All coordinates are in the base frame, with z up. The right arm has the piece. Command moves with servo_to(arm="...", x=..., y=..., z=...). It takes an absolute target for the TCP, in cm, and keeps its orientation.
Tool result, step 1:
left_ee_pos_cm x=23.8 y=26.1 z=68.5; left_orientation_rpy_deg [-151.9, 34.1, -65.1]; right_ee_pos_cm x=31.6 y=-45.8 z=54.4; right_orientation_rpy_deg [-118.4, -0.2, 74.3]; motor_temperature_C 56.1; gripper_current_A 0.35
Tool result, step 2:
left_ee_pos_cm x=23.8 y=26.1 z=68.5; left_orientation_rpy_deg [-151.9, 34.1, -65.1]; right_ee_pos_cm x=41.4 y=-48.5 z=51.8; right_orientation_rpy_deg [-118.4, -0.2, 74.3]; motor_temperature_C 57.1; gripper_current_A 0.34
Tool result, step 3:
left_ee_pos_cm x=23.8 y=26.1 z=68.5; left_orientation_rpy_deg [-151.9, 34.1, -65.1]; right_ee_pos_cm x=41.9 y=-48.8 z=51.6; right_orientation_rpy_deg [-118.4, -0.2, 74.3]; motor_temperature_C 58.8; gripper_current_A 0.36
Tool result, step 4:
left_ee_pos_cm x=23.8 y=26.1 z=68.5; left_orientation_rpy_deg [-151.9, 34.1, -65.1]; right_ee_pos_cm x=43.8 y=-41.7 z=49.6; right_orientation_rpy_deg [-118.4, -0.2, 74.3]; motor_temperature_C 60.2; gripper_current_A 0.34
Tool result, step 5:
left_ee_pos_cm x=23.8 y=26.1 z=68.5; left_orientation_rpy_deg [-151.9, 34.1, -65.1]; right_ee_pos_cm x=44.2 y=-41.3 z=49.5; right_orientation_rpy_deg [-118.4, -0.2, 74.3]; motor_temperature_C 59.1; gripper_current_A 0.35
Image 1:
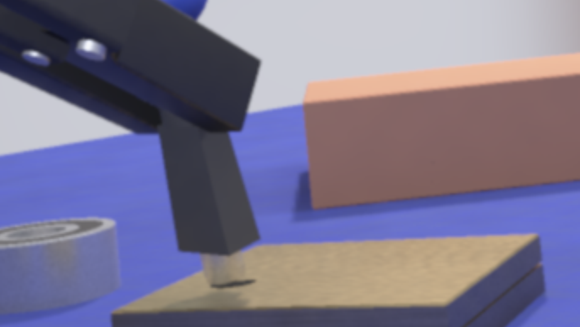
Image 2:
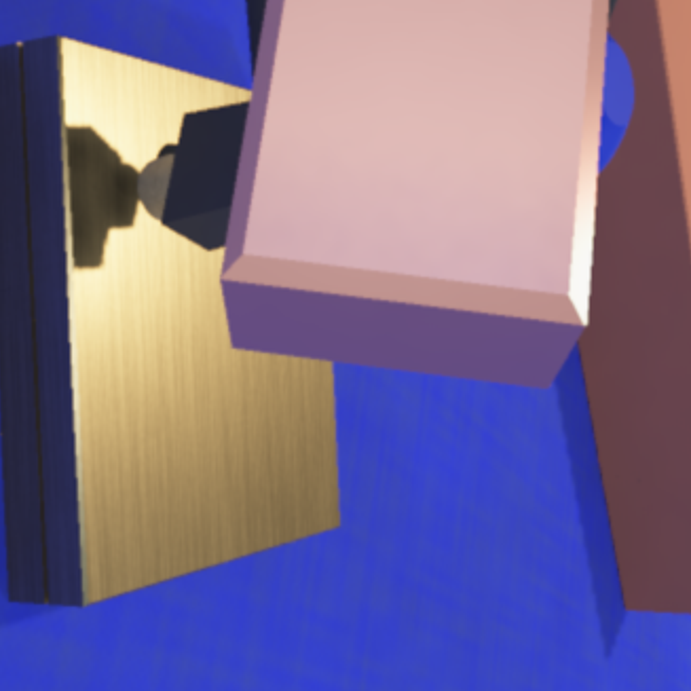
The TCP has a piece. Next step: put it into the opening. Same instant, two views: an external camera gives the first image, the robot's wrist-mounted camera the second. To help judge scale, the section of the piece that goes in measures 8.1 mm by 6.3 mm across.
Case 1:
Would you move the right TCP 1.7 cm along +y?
servo_to(arm="right", x=44.2, y=-39.6, z=49.5)
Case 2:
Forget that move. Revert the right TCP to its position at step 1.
servo_to(arm="right", x=31.6, y=-45.8, z=54.4)
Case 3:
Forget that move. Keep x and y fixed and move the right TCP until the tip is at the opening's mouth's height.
servo_to(arm="right", x=44.2, y=-41.3, z=49.2)
